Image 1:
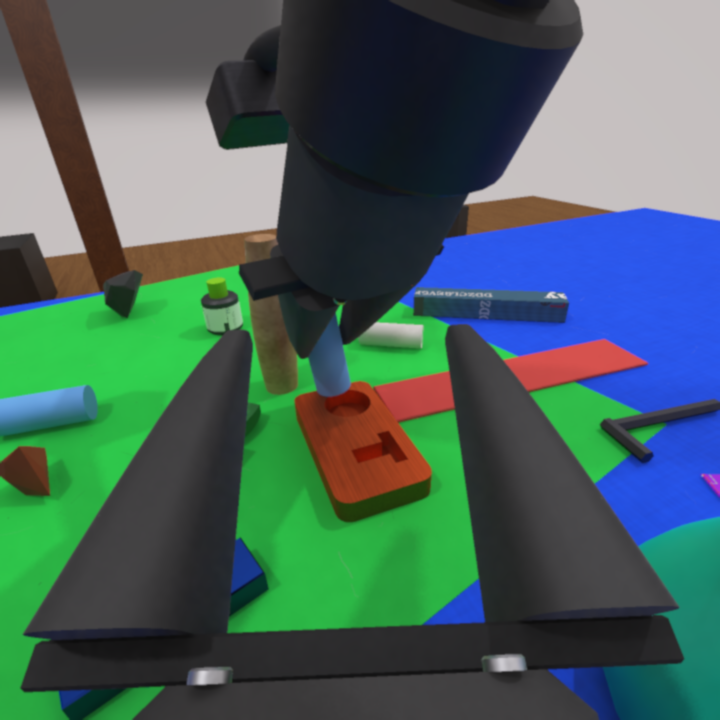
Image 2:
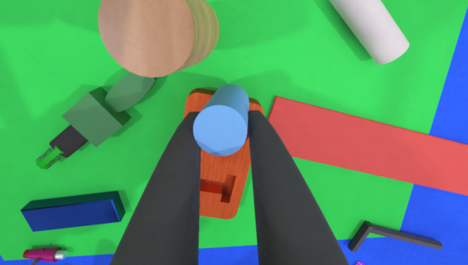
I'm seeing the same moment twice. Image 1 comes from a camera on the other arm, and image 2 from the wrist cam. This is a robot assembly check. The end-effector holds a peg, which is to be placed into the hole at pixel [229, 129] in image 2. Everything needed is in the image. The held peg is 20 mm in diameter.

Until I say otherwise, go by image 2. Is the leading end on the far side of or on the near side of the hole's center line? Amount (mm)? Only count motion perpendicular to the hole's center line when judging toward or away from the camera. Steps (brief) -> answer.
Image 2: leading end at [230, 102], hole at [229, 129]
Image 1: leading end at [333, 386], hole at [347, 402]
Let g be the gap along the axis, d the offset away from image 2's camera, and s the offset to the right in image 2
s ≈ 2.3 mm
In image 2 it looks -14.9 mm out along the axis: 0.39 g + 0.92 d - 0.02 s = -14.9
In image 1 it looks 10.0 mm out along the axis: 0.82 g - 0.48 d + 0.32 s = 10.0
Solving: g = 1.5 mm, d = -16.8 mm
=> 16.8 mm to the near side
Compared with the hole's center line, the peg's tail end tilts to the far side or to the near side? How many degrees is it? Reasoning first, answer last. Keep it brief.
Leading end at [230, 102]
30 mm back along its center line: [224, 118]
If it were straight, that would be at [233, 122]
The difference has a component of 4.1 px to the near side
At about 2.16 px/mm, that's 4.1 / 2.16 = 1.9 mm
Its tail end leans asin(1.9 / 30) = 4° that way, so its leading end points to the far side
=> 4 degrees to the near side
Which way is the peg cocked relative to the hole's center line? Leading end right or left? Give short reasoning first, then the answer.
Leading end at [230, 102]
30 mm back along its center line: [224, 118]
If it were straight, that would be at [233, 122]
The difference has a component of 8.0 px left
At about 2.31 px/mm, that's 8.0 / 2.31 = 3.5 mm
Its tail end leans asin(3.5 / 30) = 7° that way, so its leading end points right
=> Right
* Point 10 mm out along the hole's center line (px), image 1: [346, 387]
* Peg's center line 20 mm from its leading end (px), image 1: [326, 356]
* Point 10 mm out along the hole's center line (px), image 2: [229, 136]
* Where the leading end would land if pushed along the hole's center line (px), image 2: [230, 101]
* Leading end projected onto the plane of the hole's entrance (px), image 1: [333, 388]
